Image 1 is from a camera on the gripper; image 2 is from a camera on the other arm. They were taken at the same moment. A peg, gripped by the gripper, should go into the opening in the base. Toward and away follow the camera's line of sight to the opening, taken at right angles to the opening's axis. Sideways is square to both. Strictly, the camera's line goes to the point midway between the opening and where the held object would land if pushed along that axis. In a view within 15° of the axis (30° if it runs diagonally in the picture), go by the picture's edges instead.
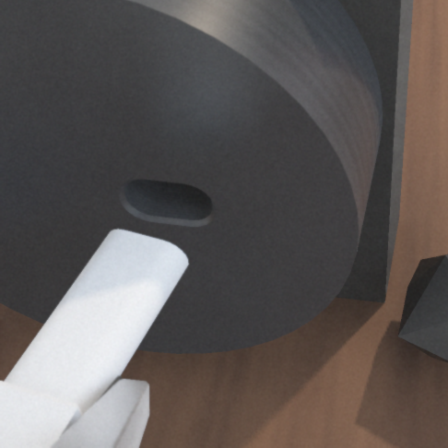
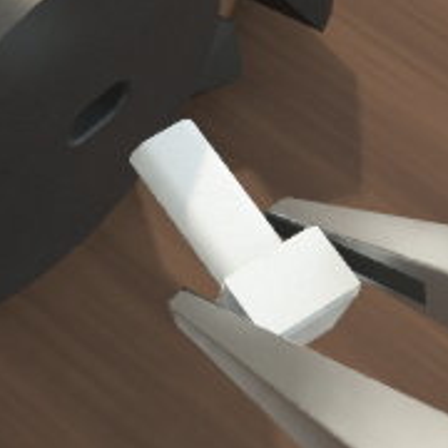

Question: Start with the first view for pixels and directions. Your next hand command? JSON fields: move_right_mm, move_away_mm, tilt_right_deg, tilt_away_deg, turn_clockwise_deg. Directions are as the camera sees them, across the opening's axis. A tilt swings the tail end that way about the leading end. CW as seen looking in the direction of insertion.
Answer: {"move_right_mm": -0.2, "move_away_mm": 4.6, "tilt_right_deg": 8, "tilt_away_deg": -9, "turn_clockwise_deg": 2}

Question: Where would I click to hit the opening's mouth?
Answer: (167, 203)

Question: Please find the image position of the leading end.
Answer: (148, 249)

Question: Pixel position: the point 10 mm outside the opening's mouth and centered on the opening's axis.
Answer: (150, 242)

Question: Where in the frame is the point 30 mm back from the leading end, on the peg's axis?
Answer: (49, 399)

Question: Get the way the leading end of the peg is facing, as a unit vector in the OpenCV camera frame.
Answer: [0.28, -0.71, 0.65]

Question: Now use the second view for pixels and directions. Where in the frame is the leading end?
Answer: (160, 141)

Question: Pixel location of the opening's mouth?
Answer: (98, 113)

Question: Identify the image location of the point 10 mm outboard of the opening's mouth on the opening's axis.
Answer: (133, 143)

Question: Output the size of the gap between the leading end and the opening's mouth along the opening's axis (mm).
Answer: 15.3 mm

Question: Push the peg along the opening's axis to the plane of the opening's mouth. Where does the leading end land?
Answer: (106, 95)

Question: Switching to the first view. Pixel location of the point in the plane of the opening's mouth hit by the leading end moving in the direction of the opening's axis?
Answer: (175, 188)

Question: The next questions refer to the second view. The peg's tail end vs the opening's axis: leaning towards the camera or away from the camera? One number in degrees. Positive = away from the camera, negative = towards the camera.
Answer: -1
